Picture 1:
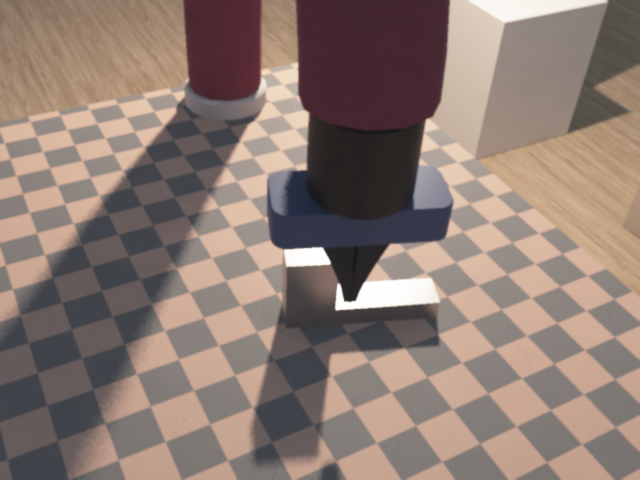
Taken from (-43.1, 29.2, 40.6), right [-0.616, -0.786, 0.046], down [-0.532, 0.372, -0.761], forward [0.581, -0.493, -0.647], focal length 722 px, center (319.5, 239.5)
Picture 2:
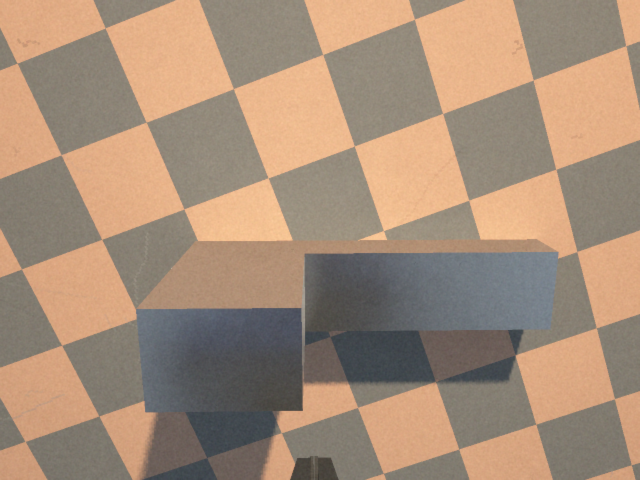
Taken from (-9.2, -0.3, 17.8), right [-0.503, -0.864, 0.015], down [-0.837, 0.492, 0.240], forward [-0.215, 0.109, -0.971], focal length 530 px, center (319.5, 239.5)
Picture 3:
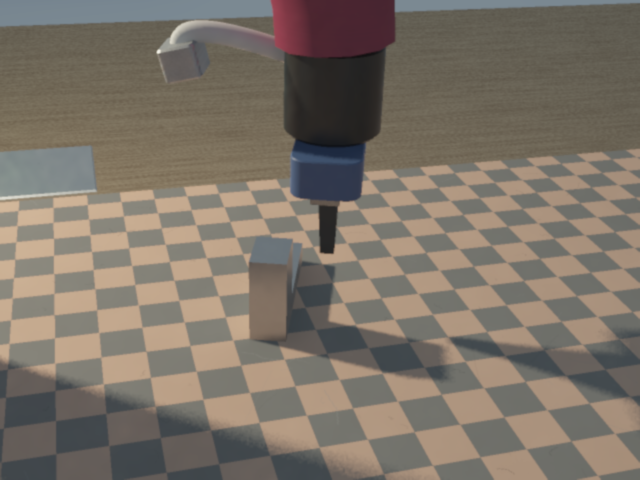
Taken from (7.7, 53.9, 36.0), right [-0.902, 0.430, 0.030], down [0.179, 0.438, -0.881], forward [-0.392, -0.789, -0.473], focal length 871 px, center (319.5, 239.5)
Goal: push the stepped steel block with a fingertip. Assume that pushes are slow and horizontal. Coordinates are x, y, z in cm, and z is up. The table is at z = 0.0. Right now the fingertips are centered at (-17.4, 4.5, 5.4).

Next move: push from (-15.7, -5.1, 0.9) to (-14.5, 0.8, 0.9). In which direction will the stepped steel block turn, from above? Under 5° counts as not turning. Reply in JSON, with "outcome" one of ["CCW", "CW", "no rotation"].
{"outcome": "CW"}
